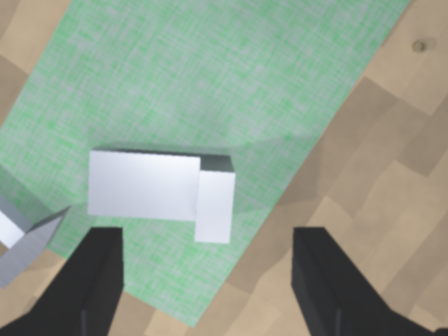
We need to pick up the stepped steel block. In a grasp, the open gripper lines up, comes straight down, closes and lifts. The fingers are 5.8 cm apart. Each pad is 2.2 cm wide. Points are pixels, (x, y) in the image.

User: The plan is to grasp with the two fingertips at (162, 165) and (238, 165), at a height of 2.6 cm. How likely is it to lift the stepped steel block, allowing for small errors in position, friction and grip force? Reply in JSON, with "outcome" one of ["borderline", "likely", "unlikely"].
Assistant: {"outcome": "borderline"}
